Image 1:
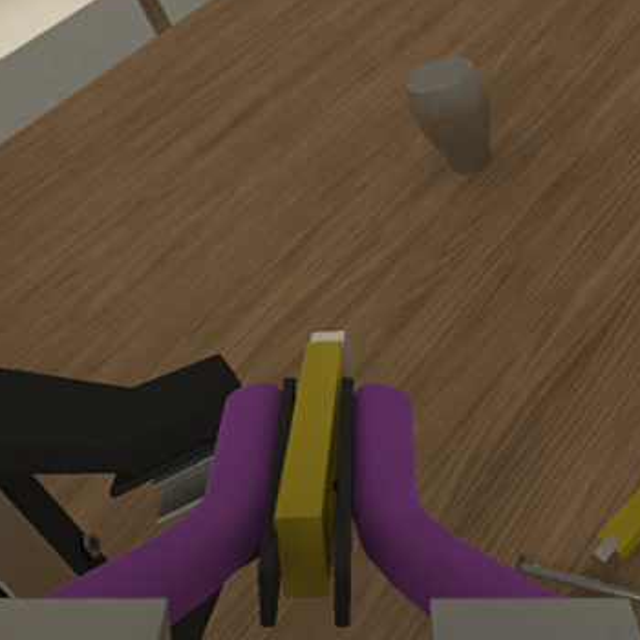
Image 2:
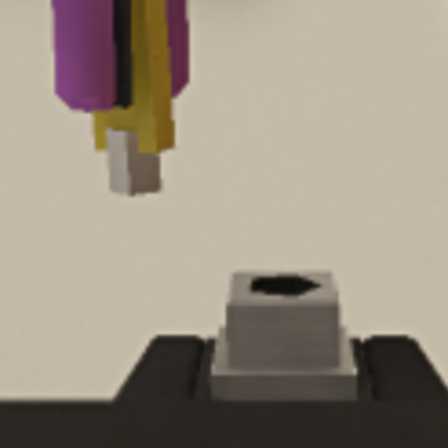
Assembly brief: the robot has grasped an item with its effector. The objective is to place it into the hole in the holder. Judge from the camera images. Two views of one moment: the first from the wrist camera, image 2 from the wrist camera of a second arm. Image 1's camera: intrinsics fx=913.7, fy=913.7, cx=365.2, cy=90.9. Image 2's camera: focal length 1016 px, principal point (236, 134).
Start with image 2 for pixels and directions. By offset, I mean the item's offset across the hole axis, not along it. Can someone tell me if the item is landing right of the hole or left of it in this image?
It's landing left of it.
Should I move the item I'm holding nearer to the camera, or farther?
I should move it nearer.
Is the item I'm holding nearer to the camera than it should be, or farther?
It's farther than it should be.
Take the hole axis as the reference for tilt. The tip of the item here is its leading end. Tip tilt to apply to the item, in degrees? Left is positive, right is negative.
+3°
